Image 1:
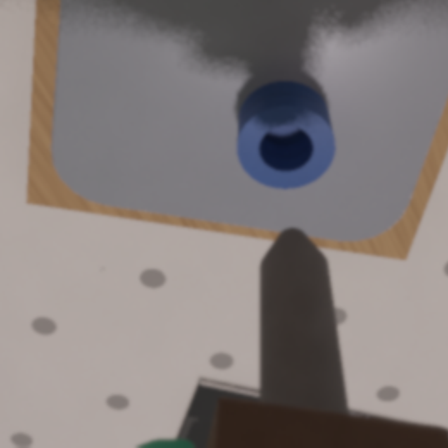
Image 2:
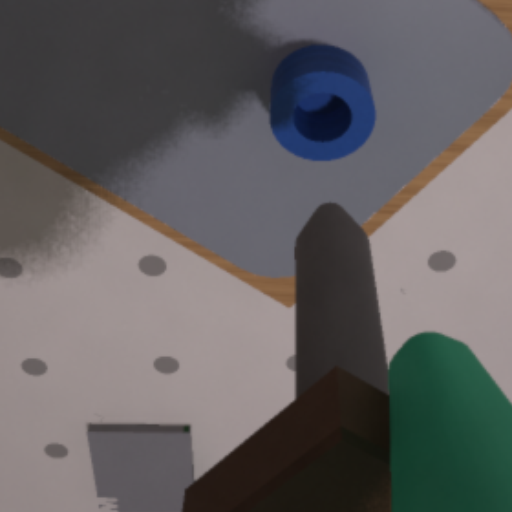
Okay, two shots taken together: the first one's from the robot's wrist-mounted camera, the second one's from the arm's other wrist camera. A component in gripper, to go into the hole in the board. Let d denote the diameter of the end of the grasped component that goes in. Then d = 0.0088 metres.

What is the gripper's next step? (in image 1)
It's lined up and straight, so slide it straight in.
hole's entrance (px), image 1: (286, 149)
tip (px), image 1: (292, 239)
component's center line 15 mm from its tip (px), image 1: (298, 334)
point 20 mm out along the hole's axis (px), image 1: (292, 233)
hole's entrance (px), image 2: (322, 117)
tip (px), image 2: (329, 214)
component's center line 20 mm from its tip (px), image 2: (340, 361)
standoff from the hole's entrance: 21.1 mm
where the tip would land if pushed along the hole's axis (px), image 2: (322, 118)
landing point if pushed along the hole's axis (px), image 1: (285, 149)
